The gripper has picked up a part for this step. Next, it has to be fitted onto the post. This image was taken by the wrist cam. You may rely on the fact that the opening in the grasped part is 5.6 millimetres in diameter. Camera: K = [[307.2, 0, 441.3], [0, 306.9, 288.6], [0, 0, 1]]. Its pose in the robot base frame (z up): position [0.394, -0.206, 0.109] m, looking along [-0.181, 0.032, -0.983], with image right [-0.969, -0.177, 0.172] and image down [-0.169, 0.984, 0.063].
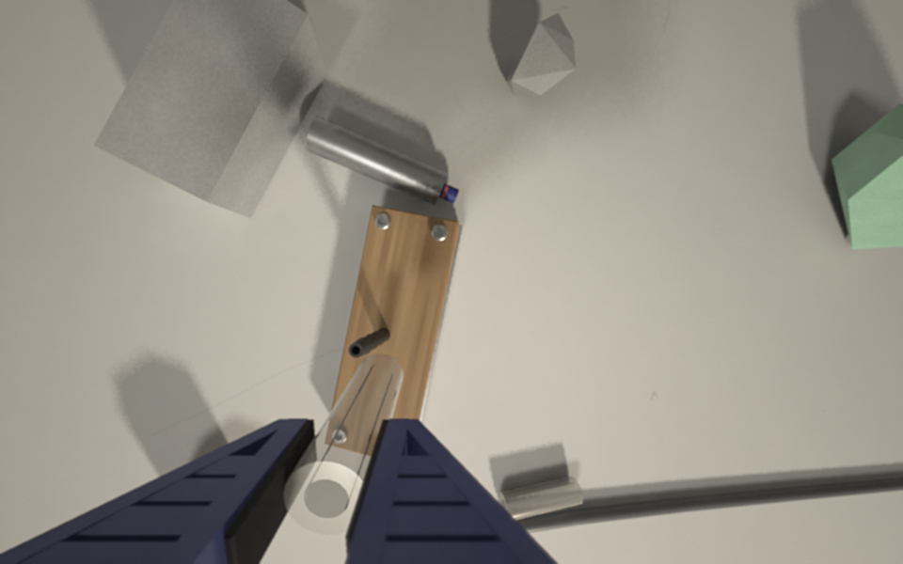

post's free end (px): (355, 350)
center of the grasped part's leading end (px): (380, 374)
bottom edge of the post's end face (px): (355, 357)
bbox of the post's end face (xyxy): [348, 342, 362, 357]
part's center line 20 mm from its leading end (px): (358, 426)
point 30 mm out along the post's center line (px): (291, 386)
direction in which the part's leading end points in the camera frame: [0.00, -0.17, 0.98]
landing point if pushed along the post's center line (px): (391, 363)
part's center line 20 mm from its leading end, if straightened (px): (346, 407)

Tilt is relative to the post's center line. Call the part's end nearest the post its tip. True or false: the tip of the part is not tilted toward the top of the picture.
False

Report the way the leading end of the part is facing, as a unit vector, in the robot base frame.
[-0.15, -0.14, -0.98]

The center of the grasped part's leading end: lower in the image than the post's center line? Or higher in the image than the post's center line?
lower

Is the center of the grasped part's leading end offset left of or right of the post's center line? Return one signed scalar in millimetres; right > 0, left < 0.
10.0

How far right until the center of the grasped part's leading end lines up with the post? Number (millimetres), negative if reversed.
-10.0

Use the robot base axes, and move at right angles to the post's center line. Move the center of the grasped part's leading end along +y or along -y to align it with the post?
-y

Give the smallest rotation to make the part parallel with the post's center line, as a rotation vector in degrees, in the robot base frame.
[8, 7, -2]

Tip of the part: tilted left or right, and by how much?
Left by 5°

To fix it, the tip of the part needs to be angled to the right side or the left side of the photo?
It needs to be angled to the right side.

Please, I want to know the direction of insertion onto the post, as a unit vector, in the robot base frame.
[-0.27, 0.01, -0.96]

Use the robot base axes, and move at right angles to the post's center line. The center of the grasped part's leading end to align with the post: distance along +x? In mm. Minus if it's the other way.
10.0
